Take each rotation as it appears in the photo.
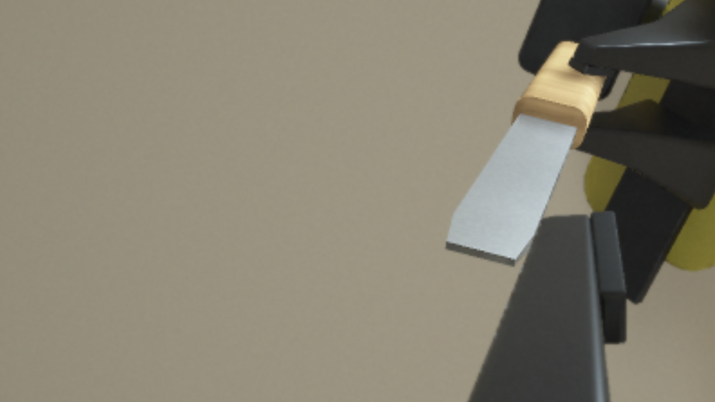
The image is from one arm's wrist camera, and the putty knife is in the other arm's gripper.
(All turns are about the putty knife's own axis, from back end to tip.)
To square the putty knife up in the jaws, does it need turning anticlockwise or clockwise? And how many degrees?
clockwise, 12 degrees

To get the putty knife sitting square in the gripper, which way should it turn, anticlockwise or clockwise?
clockwise
